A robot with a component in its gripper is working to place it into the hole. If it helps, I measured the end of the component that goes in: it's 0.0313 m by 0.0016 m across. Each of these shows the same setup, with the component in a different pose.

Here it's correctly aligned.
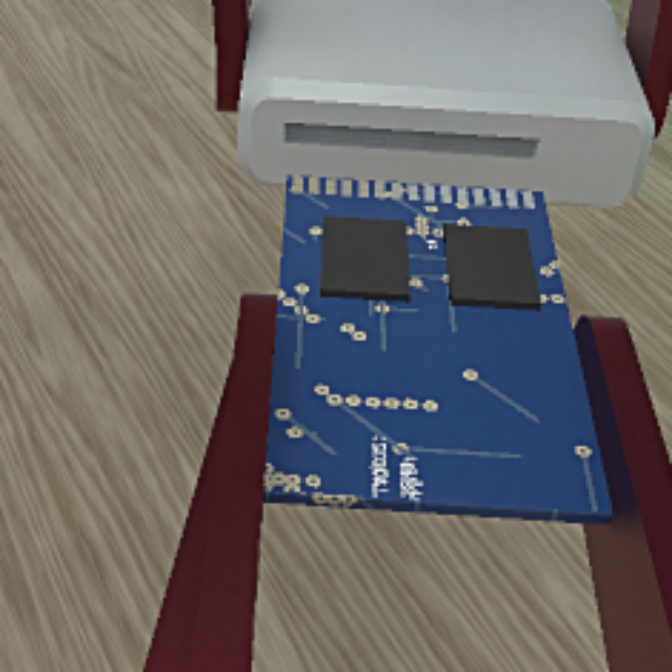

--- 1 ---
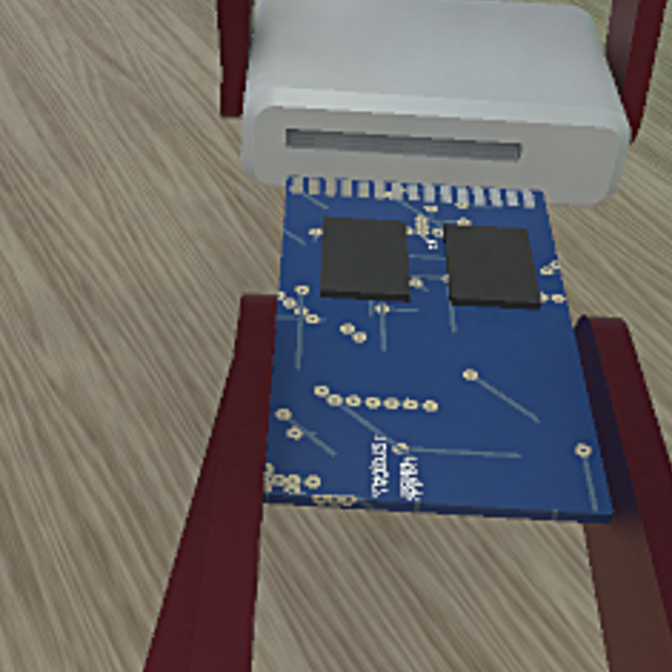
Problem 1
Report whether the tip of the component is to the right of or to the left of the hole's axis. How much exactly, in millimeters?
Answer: 1.0 mm right
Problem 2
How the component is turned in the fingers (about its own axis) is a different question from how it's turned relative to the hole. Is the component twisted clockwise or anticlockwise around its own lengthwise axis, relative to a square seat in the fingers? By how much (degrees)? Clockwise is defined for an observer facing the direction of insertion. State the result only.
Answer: 0.5° anticlockwise
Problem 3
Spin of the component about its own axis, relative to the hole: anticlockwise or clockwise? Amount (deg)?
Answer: 0.5° anticlockwise
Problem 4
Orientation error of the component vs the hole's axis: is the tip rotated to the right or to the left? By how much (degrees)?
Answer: 0.2° right
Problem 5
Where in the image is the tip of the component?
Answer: [414, 188]
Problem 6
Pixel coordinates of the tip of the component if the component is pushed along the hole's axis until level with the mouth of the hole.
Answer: [407, 102]

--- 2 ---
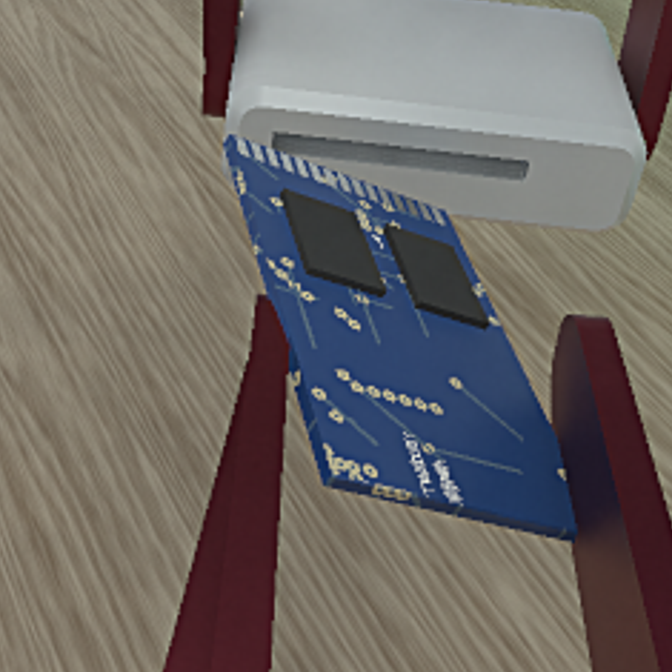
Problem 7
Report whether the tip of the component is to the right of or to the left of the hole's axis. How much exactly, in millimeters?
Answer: 7.7 mm left
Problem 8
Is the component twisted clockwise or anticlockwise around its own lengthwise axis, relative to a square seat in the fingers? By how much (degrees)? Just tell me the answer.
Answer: 26.5° clockwise
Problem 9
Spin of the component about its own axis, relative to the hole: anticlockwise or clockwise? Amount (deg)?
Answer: 23.0° clockwise
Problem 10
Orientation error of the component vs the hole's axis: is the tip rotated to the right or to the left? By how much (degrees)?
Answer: 13.7° left
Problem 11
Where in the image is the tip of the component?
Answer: [338, 178]
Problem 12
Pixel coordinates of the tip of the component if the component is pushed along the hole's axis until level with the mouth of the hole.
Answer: [339, 143]

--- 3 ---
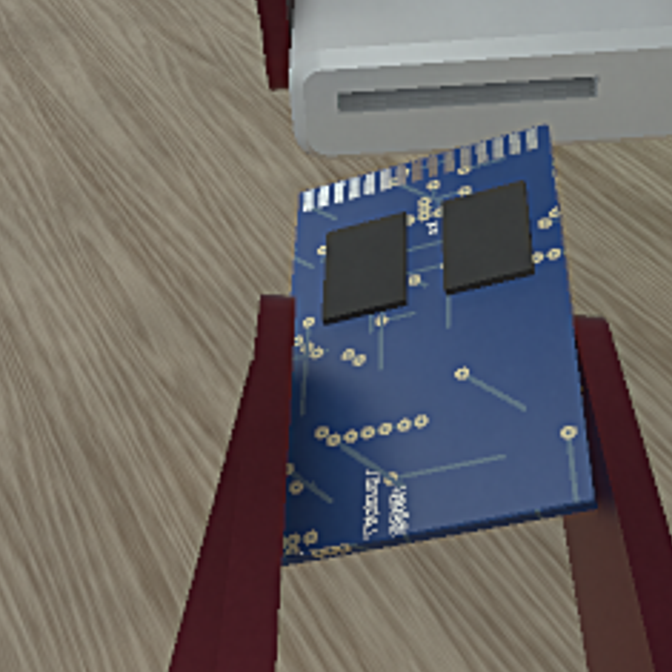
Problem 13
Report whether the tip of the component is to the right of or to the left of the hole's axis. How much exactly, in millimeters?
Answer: 6.4 mm left
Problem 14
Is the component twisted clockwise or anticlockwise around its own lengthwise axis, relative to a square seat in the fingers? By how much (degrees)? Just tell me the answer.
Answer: 25.9° anticlockwise
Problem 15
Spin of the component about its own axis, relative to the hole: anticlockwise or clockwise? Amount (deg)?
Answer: 17.4° anticlockwise
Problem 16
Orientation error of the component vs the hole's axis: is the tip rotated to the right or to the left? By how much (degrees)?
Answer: 2.7° right
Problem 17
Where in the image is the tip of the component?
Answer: [421, 163]
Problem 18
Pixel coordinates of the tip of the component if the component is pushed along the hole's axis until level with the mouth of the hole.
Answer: [417, 110]

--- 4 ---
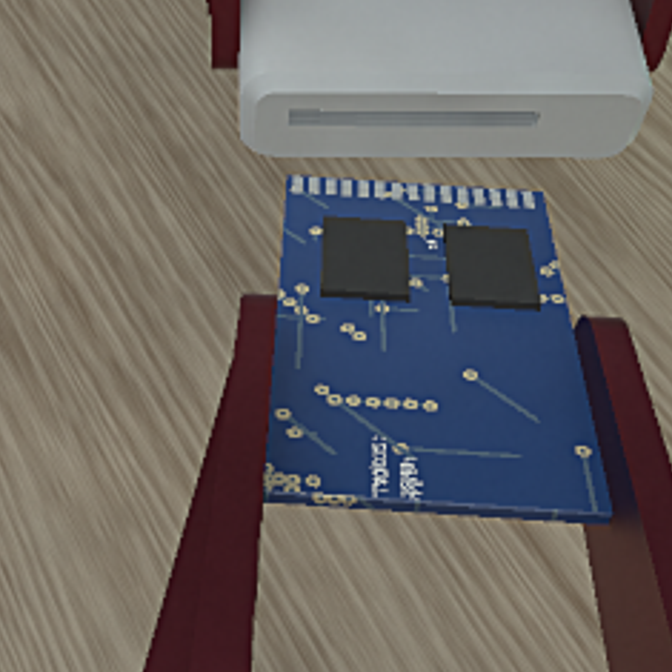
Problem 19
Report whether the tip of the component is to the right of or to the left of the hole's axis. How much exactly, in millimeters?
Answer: 1.0 mm left
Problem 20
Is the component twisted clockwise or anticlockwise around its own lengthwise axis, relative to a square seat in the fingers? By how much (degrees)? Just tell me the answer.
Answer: 0.0°
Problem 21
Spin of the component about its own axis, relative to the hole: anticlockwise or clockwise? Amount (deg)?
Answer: 0.0°
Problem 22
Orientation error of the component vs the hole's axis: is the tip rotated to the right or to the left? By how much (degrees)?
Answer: 1.3° right
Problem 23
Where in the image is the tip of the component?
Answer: [414, 188]
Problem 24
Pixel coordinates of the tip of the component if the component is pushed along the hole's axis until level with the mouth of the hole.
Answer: [404, 104]

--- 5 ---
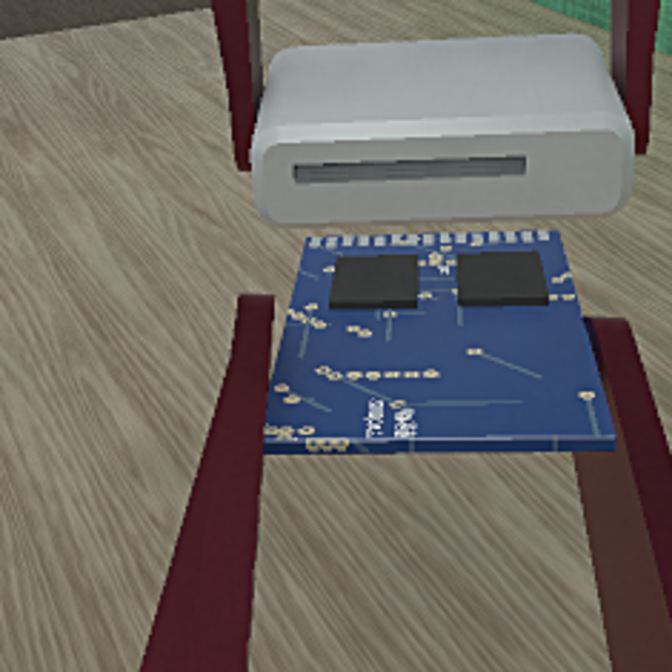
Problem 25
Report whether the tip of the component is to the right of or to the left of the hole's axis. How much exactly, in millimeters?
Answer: 2.5 mm right
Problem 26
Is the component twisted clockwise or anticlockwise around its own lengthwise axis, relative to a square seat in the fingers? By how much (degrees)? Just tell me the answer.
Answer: 7.4° anticlockwise
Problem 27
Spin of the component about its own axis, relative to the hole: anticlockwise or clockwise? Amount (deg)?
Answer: 0.3° anticlockwise
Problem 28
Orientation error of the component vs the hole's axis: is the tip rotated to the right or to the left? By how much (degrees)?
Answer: 1.1° right
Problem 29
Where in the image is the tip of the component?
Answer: [431, 238]
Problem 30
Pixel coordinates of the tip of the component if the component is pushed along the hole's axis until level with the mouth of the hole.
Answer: [426, 162]

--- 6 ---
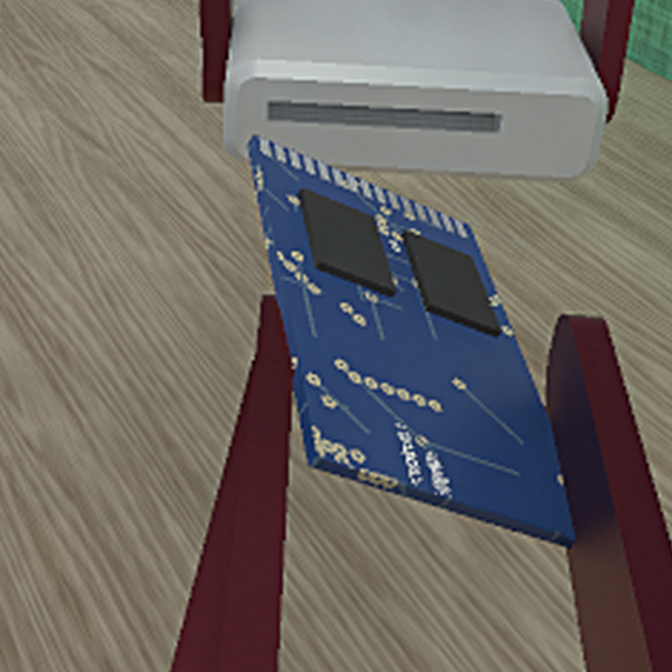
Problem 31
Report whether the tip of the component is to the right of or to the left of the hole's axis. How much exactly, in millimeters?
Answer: 3.7 mm left
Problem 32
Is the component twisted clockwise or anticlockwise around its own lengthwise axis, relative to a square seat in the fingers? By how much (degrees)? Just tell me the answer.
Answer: 26.5° clockwise
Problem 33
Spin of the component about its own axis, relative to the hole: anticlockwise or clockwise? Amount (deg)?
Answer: 26.1° clockwise
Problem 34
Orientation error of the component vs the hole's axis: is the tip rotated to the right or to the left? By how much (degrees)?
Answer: 7.2° left
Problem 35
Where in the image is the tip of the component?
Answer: [361, 185]
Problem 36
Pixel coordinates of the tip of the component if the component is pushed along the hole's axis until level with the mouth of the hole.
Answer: [355, 98]

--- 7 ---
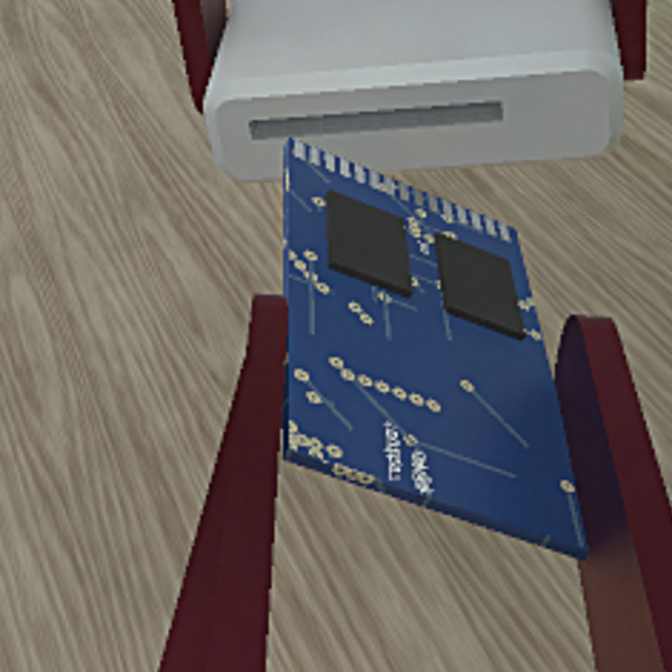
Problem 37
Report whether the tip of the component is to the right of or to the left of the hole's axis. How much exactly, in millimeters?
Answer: 4.2 mm right
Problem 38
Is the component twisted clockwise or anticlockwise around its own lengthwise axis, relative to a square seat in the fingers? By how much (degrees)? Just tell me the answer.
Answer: 21.9° clockwise
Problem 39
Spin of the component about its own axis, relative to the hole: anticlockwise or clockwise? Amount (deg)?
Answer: 34.0° clockwise
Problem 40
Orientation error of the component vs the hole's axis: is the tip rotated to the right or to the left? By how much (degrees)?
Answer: 6.1° left
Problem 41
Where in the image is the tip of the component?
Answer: [402, 188]
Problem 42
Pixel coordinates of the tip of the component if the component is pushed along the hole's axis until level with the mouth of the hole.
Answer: [405, 135]
